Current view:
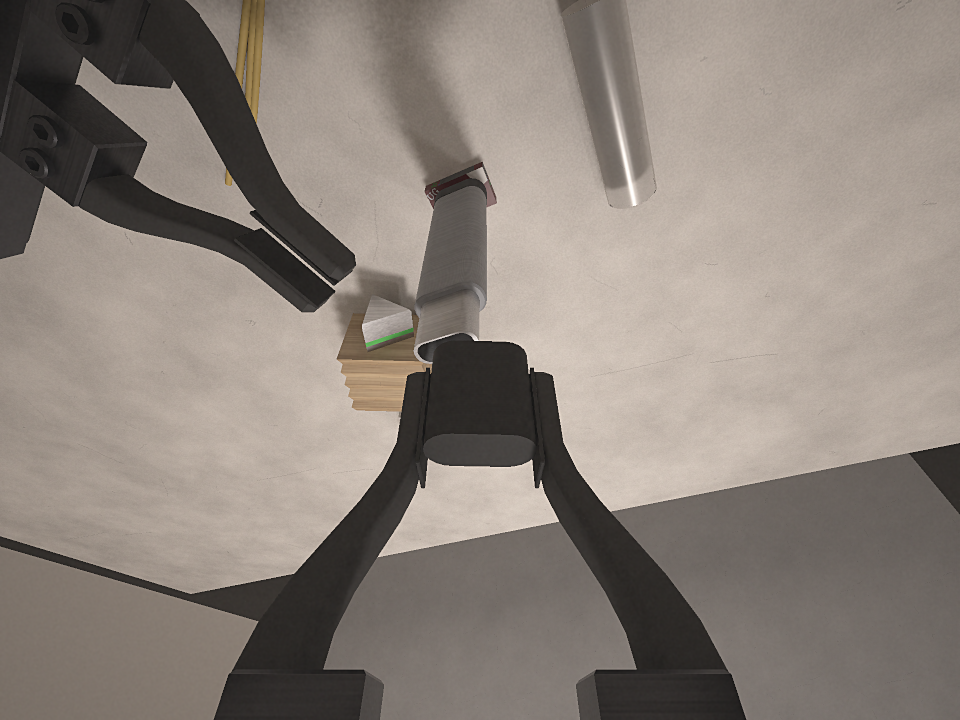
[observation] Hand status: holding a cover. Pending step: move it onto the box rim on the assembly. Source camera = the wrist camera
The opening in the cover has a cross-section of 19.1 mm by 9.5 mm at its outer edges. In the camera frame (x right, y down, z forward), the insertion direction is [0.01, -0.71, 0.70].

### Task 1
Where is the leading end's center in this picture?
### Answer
[480, 358]

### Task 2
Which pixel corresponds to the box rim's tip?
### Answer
[446, 348]

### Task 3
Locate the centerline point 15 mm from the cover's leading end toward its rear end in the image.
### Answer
[480, 412]

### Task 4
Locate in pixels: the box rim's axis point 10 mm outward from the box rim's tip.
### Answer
[443, 377]

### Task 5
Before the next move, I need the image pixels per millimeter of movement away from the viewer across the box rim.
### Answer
2.8

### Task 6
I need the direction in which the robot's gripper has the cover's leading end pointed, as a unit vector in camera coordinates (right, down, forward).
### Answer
[0.00, -0.73, 0.68]

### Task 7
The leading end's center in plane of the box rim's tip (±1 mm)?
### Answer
no

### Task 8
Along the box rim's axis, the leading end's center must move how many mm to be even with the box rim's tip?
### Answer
9.2 mm

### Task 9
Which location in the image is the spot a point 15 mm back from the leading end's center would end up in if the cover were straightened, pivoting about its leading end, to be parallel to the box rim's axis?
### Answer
[479, 410]

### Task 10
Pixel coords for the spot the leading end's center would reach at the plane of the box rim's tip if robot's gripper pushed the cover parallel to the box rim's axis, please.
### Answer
[480, 331]

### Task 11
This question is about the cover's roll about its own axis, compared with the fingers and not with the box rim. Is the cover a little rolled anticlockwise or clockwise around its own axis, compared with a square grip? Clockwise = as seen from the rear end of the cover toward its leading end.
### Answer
clockwise

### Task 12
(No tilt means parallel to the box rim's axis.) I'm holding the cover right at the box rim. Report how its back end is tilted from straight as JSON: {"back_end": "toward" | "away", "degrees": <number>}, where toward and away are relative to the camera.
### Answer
{"back_end": "away", "degrees": 2}

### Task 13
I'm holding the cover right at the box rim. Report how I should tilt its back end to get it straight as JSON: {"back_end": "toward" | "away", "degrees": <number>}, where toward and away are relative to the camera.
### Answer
{"back_end": "toward", "degrees": 2}

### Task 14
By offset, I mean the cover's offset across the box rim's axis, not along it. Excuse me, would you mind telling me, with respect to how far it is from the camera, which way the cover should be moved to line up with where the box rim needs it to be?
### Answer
Farther from the camera

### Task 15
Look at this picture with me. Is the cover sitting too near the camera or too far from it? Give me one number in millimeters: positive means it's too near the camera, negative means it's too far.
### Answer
+6.2 mm

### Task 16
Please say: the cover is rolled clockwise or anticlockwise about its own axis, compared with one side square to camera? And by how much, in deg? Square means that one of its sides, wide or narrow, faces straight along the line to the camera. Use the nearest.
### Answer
clockwise, 2°

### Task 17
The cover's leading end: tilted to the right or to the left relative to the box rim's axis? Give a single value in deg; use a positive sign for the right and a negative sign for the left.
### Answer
-1

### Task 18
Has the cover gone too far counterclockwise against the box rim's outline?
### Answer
No

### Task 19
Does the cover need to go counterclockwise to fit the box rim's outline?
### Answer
Yes
